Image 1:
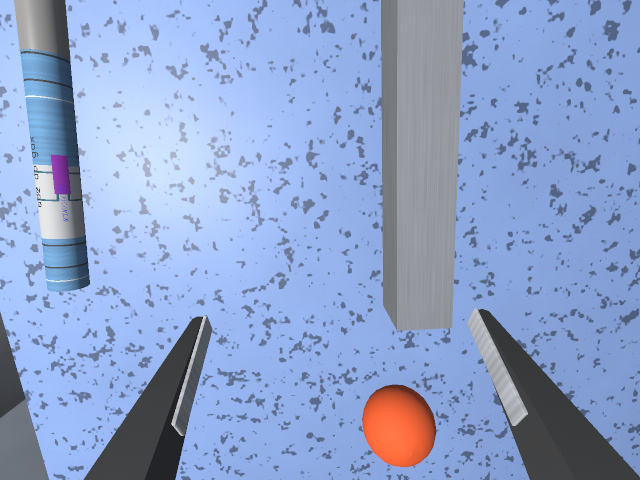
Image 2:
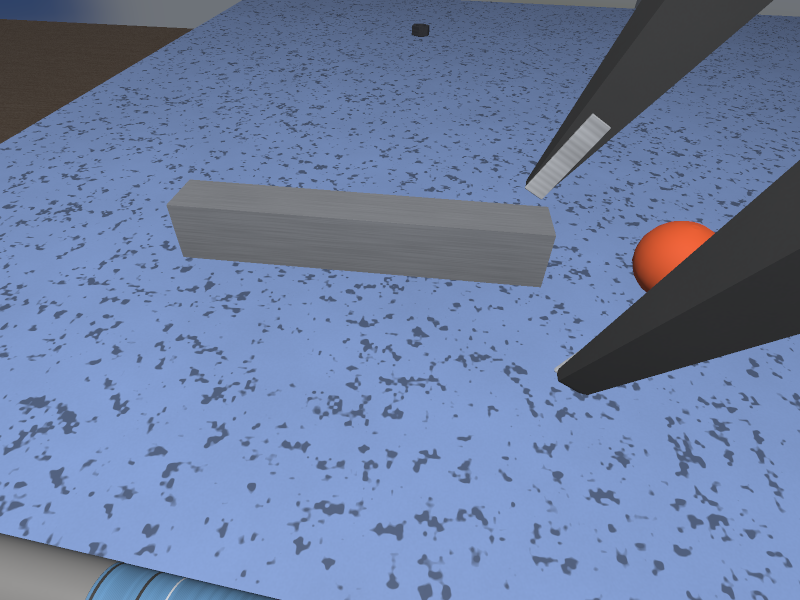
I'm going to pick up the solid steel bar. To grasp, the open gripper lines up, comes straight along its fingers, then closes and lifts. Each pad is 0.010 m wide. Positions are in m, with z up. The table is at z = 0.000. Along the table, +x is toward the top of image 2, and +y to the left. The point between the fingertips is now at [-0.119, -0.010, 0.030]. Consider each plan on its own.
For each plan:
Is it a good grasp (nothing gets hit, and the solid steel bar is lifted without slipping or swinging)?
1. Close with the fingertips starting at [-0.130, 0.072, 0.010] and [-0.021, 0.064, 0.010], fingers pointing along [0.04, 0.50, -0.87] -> Yes.
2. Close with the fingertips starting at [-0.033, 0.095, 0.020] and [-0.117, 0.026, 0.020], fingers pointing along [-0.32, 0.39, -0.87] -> No.
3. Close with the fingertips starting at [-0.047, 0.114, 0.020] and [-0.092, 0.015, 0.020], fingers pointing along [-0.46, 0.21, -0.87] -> No.
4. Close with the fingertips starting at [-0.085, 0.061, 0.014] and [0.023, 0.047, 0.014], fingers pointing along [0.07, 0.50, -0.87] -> No.
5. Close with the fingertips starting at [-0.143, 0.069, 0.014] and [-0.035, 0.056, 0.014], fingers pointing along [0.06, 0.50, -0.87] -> Yes.
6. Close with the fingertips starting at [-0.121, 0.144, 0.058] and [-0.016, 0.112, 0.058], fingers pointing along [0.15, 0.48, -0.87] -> No.
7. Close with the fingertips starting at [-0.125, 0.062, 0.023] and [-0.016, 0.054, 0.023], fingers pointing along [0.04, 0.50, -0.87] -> Yes.
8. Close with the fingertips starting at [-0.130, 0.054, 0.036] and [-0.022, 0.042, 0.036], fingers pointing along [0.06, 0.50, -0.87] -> No.
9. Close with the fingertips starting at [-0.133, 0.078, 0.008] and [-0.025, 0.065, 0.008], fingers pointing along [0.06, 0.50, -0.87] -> Yes.
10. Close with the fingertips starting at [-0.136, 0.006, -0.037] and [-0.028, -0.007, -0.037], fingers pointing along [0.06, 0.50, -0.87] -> No.
